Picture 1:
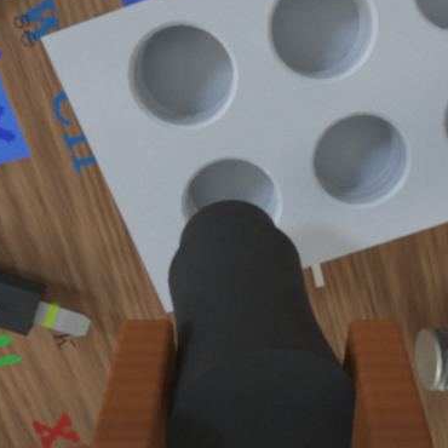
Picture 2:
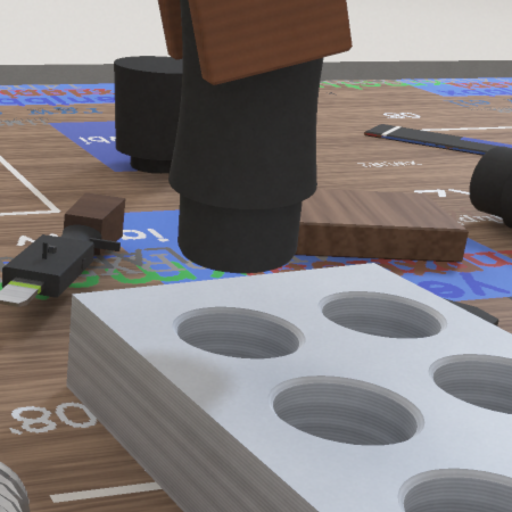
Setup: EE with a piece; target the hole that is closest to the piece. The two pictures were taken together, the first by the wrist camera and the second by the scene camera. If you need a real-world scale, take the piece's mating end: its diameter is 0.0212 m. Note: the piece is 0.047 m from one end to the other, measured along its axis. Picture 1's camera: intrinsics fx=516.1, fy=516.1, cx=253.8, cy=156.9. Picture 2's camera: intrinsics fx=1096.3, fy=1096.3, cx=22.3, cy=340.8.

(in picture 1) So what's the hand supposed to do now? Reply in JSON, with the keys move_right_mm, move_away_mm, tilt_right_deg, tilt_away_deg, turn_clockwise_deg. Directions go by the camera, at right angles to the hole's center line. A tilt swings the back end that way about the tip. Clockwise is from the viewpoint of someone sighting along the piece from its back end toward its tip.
{"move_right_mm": 0.8, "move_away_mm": -2.1, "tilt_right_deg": -6, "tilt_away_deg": -4, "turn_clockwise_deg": 0}
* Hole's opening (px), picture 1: (232, 205)
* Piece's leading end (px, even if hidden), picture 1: (229, 242)
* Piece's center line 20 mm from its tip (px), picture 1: (240, 299)
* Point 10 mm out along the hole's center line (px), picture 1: (232, 222)
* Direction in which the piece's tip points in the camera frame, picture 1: [-0.14, -0.36, 0.92]
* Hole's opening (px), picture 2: (238, 331)
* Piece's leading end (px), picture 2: (236, 249)
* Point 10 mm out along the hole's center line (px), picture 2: (244, 281)
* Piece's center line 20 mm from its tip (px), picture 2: (245, 143)
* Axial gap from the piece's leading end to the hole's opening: 16 mm
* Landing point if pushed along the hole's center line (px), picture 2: (226, 329)
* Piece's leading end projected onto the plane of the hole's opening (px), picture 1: (229, 212)
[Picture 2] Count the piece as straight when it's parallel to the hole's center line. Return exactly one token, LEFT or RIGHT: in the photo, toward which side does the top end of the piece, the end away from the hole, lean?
LEFT
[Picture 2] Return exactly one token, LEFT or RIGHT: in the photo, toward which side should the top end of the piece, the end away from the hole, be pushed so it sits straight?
RIGHT
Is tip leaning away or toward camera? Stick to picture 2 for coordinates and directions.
away
